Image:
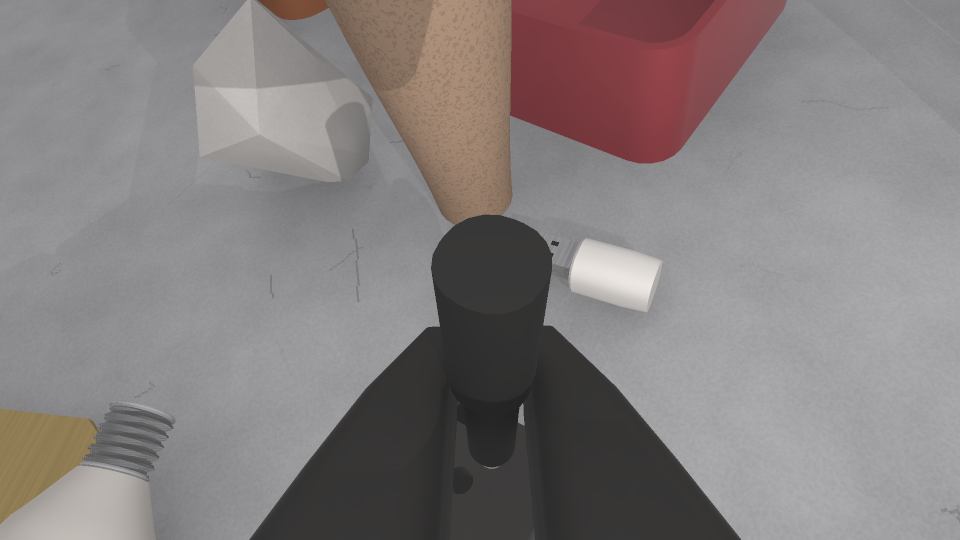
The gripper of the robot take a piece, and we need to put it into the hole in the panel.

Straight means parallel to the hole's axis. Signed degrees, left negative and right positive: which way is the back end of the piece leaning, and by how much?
+8.5°

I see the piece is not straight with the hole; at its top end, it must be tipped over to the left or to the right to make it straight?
It must be tipped to the left.

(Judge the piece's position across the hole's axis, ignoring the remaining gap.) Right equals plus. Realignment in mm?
-6.7 mm

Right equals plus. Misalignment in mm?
6.7 mm

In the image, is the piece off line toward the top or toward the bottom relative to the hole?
Toward the top
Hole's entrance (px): (459, 480)
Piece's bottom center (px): (491, 456)
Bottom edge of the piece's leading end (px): (491, 469)
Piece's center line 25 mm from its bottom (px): (491, 405)
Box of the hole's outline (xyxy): [446, 466, 473, 494]
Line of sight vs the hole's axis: 18.1 degrees
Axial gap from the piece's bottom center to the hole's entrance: 5.0 mm
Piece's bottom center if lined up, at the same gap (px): (454, 473)
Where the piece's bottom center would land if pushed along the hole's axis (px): (495, 463)
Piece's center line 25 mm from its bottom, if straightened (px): (466, 406)
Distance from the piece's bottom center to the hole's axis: 7.3 mm
